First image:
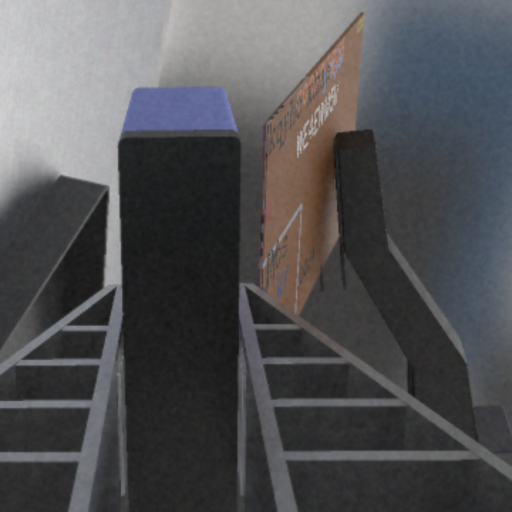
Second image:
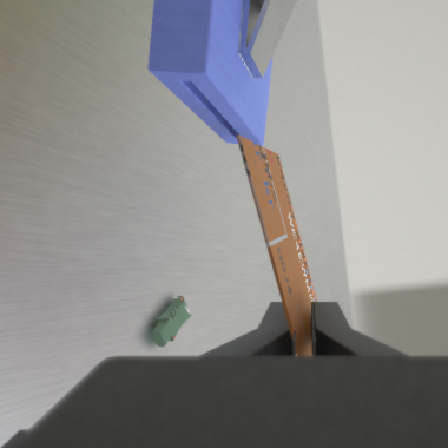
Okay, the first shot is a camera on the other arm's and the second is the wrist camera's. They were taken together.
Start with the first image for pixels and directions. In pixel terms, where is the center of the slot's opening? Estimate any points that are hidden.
[180, 286]

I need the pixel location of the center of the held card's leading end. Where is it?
[260, 268]

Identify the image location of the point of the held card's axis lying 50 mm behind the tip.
[322, 170]

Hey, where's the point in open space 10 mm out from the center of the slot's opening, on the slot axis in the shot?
[180, 267]

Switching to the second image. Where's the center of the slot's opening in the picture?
[218, 116]

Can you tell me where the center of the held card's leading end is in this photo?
[261, 146]

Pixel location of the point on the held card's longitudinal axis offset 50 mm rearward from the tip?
[302, 300]

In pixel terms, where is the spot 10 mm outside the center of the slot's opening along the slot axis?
[215, 149]

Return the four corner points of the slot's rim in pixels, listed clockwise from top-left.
[180, 81], [190, 82], [244, 140], [237, 140]

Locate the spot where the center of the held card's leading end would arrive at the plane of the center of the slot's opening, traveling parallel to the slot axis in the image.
[263, 120]

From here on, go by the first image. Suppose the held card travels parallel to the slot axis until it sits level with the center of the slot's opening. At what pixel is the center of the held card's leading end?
[264, 283]

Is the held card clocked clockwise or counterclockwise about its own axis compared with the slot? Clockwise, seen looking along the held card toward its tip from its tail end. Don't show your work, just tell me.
Counterclockwise

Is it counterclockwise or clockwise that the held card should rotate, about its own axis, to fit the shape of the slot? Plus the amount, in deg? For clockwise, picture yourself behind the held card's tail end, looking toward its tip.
Clockwise, 2 deg

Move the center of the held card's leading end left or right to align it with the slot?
Left

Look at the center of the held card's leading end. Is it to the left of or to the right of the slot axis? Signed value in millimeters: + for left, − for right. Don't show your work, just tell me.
-14.3

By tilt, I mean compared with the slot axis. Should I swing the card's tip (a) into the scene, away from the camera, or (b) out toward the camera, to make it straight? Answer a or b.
b

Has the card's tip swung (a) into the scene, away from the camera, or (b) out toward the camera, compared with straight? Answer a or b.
a

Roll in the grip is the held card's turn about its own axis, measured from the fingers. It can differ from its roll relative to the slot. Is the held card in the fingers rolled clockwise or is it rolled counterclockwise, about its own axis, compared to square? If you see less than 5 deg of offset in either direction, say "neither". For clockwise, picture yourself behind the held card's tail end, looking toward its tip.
Counterclockwise
